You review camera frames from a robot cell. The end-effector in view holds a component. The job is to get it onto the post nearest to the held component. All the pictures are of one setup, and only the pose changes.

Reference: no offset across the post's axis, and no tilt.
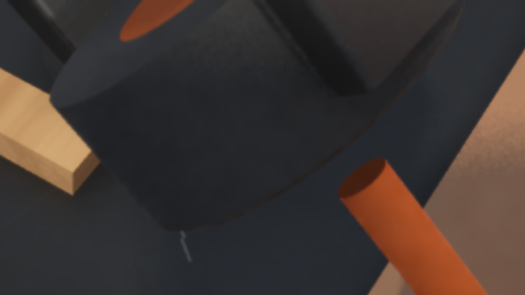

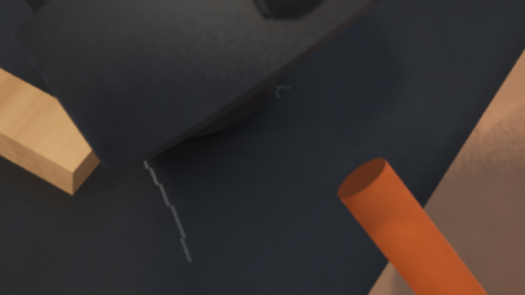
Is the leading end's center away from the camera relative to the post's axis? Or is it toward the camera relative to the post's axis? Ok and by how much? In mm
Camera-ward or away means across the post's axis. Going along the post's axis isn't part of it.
Away, 3 mm
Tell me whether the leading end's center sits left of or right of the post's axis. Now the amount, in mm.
Left, 1 mm
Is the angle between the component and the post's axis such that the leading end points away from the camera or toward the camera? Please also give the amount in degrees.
Toward, 9 deg
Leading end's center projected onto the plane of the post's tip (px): [350, 175]
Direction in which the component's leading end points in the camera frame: [0.57, 0.78, 0.25]
